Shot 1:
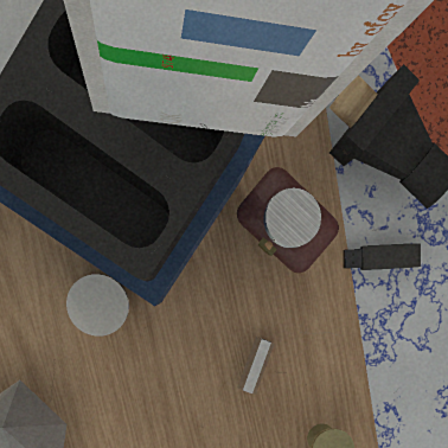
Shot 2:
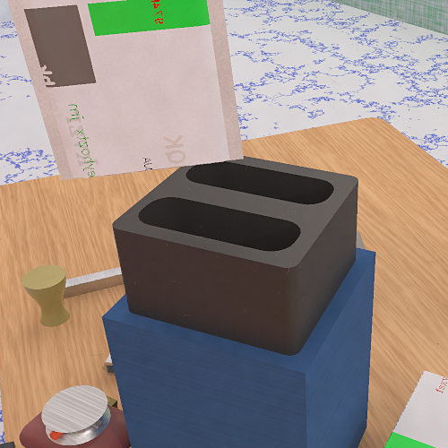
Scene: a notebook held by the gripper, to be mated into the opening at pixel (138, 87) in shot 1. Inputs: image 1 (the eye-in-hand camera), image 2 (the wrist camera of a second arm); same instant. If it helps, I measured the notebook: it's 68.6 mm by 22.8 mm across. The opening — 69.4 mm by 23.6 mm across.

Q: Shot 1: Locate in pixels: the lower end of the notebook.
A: [201, 90]
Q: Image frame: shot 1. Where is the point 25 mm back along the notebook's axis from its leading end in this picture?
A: [208, 64]
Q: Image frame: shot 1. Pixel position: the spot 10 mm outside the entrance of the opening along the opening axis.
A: [136, 78]
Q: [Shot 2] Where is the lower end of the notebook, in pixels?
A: [153, 157]
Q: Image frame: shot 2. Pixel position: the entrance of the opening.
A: [218, 222]
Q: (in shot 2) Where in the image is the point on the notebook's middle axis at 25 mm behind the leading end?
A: [140, 96]
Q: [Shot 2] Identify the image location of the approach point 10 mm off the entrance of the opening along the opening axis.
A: [216, 201]
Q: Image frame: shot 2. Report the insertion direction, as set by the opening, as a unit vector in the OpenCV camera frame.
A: [-0.01, 0.83, 0.55]
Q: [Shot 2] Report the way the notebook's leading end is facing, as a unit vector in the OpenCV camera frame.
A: [0.05, 0.83, 0.56]
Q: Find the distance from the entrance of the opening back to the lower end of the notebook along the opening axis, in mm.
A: 27.9
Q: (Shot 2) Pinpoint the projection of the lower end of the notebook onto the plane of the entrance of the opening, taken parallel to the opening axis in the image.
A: [162, 218]
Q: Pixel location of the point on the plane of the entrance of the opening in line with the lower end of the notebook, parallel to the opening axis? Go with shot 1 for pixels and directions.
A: [198, 114]
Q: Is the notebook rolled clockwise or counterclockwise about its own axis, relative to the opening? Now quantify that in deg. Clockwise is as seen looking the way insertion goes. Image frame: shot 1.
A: 30.1° counterclockwise
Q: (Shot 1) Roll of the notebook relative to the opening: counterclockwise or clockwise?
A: counterclockwise
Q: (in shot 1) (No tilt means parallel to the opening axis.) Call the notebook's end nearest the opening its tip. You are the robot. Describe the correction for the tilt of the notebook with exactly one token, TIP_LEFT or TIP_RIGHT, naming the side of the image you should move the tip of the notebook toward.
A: TIP_RIGHT
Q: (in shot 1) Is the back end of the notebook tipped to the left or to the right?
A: right
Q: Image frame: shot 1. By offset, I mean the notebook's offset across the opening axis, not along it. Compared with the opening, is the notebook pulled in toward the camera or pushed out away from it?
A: Pulled in
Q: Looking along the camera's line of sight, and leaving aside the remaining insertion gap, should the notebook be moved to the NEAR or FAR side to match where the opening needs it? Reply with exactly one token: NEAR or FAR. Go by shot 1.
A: FAR
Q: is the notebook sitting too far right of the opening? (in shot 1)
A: yes
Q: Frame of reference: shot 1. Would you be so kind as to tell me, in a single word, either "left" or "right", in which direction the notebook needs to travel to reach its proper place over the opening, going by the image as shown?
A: left
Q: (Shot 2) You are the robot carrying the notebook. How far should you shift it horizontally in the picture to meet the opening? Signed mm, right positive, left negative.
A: +21.9 mm
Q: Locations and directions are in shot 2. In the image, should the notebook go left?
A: No
